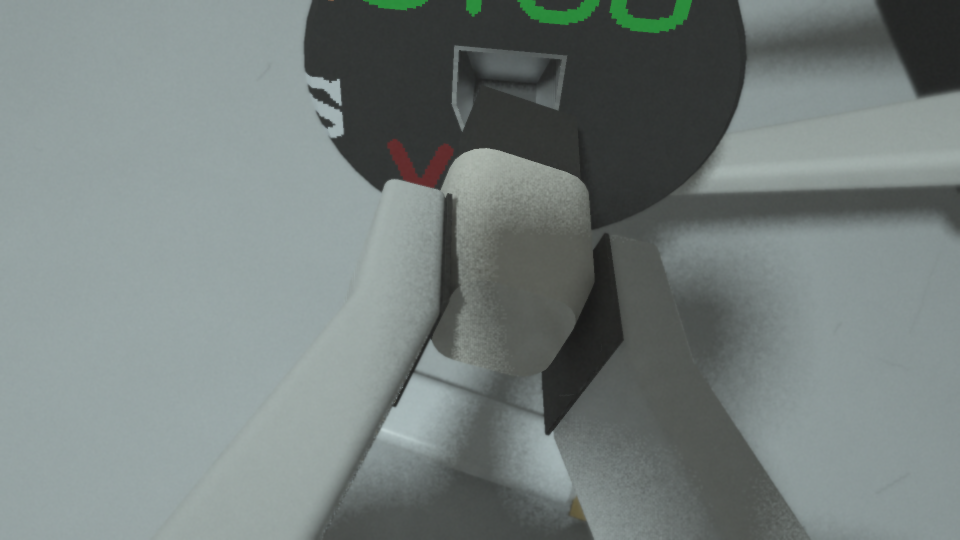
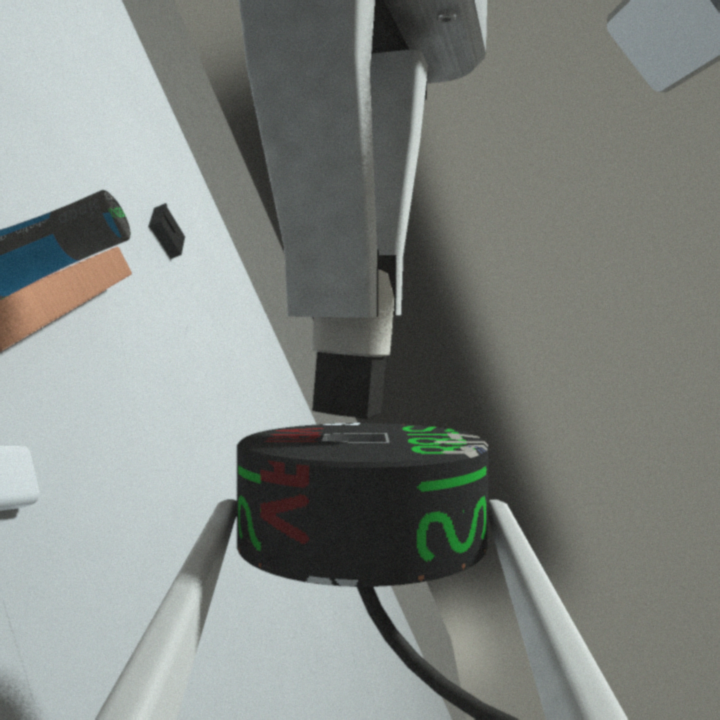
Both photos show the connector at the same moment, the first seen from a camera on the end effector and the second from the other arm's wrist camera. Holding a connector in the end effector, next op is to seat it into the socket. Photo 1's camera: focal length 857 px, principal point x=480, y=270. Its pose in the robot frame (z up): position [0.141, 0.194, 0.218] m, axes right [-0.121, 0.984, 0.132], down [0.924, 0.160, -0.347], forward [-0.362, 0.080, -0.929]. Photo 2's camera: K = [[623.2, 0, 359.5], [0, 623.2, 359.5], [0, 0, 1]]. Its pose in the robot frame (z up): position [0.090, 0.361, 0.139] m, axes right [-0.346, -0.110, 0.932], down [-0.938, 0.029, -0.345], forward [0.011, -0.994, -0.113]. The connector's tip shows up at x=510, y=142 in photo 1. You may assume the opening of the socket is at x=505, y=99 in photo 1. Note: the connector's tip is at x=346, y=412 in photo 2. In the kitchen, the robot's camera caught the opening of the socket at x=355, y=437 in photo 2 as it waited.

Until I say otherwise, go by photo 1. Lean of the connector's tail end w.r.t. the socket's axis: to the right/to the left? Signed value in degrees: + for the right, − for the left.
1

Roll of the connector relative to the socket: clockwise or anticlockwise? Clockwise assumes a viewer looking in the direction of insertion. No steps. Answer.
Clockwise

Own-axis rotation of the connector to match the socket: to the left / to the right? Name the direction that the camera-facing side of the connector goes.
Left

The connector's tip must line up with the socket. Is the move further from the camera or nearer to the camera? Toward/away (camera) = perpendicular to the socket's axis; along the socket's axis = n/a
Nearer

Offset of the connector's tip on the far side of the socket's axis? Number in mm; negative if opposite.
2

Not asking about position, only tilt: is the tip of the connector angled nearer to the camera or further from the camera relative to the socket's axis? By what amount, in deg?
Further, 5°
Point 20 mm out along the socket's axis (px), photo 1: x=498, y=195
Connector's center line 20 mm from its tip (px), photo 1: x=506, y=236
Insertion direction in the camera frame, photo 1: [0.07, -0.74, 0.67]
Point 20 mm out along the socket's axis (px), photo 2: x=355, y=359
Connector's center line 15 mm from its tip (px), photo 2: x=351, y=353
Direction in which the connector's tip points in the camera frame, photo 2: [-0.08, 1.00, 0.04]
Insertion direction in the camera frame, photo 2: [0.00, 1.00, 0.03]
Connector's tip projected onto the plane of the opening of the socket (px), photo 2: x=346, y=438
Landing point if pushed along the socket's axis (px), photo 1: x=512, y=113

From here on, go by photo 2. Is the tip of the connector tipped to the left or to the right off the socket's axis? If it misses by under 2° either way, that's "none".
Left

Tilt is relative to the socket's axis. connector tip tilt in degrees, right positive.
-5

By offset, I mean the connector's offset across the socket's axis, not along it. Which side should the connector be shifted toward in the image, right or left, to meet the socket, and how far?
Right, 2 mm

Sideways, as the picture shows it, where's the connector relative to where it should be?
Too far left
